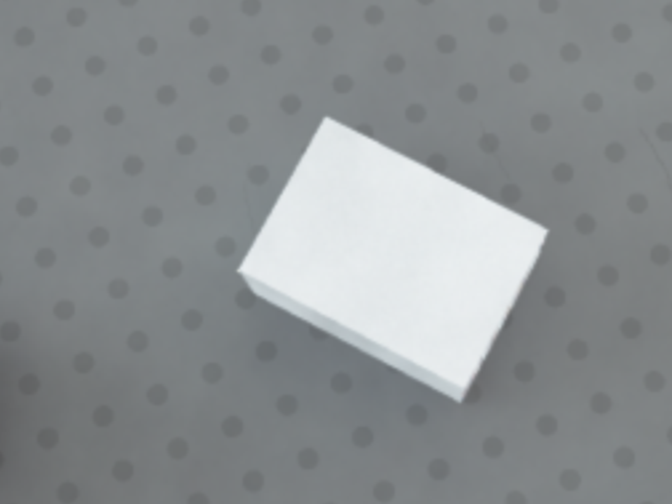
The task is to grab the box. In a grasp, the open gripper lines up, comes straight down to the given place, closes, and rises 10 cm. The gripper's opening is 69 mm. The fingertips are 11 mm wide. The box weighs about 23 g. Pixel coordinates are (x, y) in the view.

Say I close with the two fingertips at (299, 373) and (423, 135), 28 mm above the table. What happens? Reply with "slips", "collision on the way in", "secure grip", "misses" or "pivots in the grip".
secure grip
